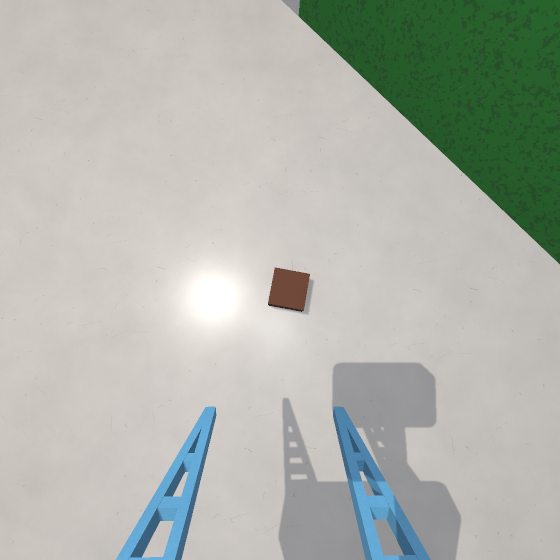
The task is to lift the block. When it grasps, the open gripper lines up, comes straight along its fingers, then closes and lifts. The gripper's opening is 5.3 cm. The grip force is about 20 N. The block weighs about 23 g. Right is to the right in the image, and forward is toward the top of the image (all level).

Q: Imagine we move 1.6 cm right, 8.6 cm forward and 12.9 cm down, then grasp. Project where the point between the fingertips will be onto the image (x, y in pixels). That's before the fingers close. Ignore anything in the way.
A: (292, 276)

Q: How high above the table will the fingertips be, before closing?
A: 1.6 cm

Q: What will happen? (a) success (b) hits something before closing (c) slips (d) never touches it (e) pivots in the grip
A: a

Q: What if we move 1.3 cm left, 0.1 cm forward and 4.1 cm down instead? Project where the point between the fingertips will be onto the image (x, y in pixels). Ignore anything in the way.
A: (253, 390)

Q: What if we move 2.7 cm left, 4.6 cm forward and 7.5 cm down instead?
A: (237, 316)

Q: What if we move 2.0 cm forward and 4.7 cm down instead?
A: (275, 357)

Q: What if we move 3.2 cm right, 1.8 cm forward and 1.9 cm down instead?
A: (334, 365)
